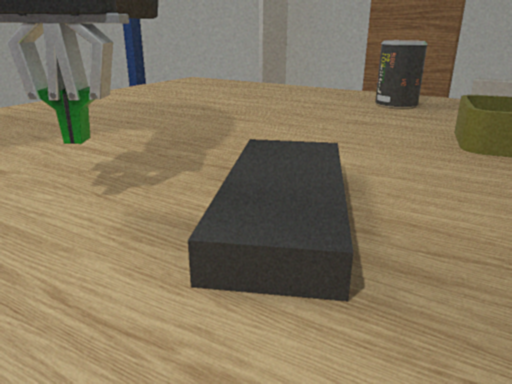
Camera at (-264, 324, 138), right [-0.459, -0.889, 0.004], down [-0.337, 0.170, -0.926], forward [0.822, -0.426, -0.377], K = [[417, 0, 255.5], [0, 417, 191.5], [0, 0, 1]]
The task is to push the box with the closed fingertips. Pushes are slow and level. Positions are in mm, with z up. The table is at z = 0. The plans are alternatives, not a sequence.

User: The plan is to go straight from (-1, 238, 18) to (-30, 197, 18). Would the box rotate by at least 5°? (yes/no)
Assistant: yes

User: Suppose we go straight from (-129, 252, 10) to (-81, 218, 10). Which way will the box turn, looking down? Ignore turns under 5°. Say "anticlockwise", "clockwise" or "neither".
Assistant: neither

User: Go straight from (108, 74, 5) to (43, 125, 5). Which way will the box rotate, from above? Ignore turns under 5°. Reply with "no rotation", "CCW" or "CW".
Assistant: no rotation
